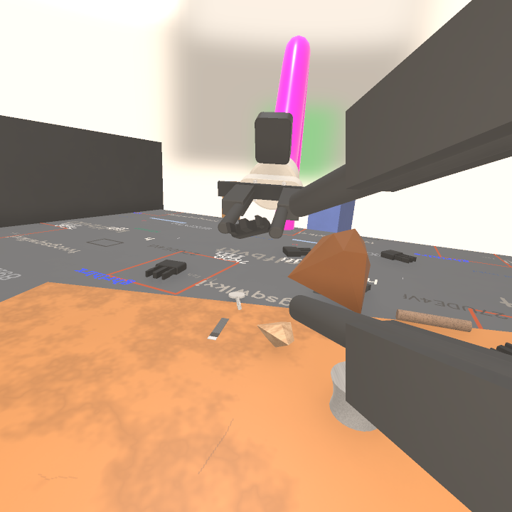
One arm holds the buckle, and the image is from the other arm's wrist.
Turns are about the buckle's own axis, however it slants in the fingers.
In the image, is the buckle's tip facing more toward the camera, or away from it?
toward
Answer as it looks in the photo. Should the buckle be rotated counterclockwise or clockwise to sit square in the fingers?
clockwise
